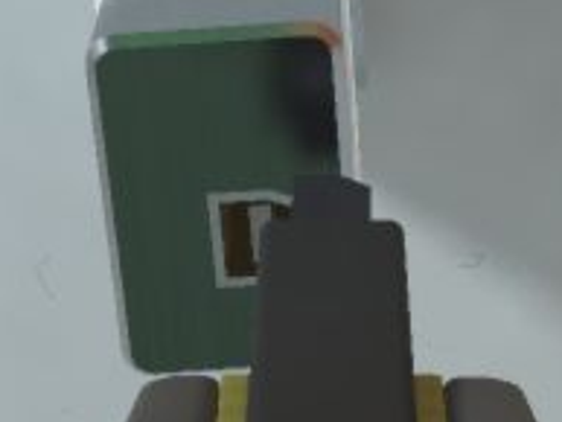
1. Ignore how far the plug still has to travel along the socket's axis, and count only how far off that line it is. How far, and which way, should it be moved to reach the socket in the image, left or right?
7 mm left

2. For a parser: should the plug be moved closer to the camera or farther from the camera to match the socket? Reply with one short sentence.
It should be moved farther from the camera.

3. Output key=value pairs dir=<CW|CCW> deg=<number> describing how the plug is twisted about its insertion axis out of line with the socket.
dir=CW deg=4.2

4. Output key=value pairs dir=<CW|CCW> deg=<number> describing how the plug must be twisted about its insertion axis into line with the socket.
dir=CCW deg=4.2
